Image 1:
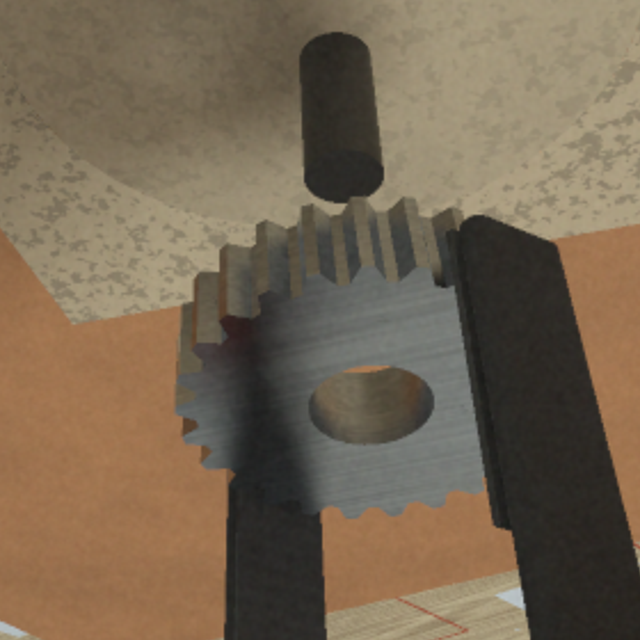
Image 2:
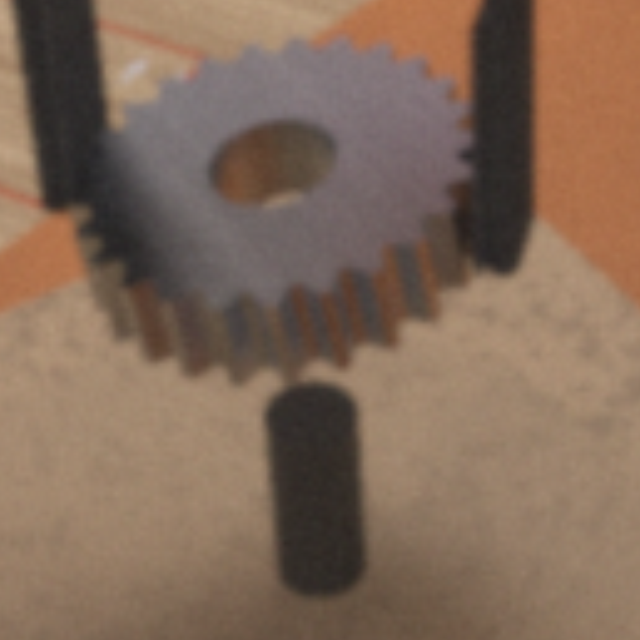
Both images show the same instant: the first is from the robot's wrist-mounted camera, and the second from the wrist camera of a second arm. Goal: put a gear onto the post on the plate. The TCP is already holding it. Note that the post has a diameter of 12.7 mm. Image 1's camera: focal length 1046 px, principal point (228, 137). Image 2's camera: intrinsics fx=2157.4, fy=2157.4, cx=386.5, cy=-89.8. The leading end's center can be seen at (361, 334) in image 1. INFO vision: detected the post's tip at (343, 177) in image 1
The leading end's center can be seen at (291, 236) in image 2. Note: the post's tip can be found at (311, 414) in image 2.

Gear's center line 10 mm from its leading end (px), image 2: (276, 175)
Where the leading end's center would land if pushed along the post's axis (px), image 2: (304, 412)
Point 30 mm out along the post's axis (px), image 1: (356, 337)
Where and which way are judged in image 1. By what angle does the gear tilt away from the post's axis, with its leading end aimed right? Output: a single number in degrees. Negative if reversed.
-2
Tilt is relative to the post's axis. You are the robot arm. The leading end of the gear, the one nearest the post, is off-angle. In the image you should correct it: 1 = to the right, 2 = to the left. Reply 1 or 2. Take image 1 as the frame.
1
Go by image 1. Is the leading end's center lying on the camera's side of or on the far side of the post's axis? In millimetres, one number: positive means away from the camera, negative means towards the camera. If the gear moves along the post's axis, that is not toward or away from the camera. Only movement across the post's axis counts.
-0.7
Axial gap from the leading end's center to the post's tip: 30.0 mm
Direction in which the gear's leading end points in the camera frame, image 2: [0.17, 0.83, 0.53]
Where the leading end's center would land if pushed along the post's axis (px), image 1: (348, 174)
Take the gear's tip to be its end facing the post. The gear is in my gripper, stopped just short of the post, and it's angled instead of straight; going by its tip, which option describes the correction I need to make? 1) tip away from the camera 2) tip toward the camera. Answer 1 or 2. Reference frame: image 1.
2
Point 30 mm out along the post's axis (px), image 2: (299, 238)
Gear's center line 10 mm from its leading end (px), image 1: (369, 393)
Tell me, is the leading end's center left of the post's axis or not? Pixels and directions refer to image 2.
Yes
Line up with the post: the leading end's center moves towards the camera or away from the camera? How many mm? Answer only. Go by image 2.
0.5 mm towards
